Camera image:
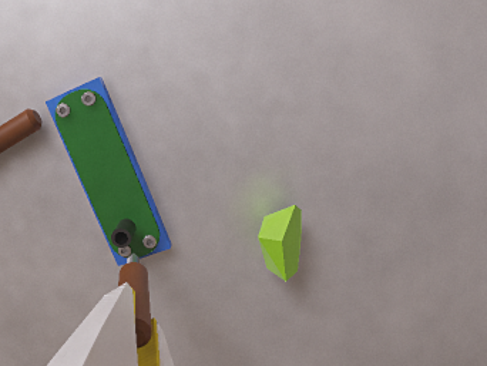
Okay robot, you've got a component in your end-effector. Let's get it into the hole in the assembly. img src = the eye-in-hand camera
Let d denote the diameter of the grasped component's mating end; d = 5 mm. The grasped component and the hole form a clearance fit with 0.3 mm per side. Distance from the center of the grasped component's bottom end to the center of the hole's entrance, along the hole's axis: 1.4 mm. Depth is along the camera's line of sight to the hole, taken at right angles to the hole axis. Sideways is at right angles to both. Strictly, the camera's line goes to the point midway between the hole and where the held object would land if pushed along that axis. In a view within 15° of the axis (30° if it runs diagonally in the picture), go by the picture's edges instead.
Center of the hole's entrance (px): (121, 238)
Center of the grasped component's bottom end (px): (133, 253)
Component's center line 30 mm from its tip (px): (133, 287)
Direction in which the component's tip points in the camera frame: [0.00, -0.34, 0.94]
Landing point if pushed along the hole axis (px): (134, 252)
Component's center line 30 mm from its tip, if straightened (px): (120, 284)
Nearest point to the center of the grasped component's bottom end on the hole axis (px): (120, 239)

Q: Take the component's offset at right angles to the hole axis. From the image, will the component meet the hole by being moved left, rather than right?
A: Yes

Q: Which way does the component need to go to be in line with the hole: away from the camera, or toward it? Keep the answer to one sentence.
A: It needs to go toward the camera.

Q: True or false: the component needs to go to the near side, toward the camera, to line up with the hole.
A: True

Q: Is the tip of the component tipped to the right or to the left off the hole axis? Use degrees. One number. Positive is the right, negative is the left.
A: -8

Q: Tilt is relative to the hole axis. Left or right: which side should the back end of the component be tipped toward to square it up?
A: Left
